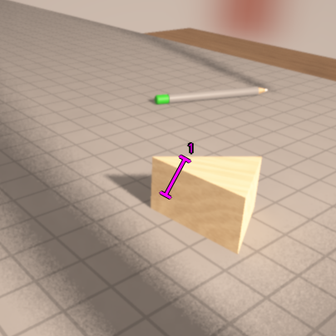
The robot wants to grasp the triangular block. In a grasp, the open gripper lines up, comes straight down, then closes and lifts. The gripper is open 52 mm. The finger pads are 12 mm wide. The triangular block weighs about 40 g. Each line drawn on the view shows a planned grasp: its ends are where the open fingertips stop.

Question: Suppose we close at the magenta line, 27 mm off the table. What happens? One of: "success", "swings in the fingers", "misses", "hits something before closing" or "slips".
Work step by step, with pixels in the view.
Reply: Open fingertips: (165, 195) and (184, 158)
Way in: clear.
The fingers overlap it by 10 mm from their tips.
Width at the pads: 19 mm
Once gripped, the pads press on it about 25° from head-on.
Weight: about 40 g
Center of mass: (216, 196), 26 mm horizontally from the middle of where it's gripped
The pads can hold that.
Answer: success
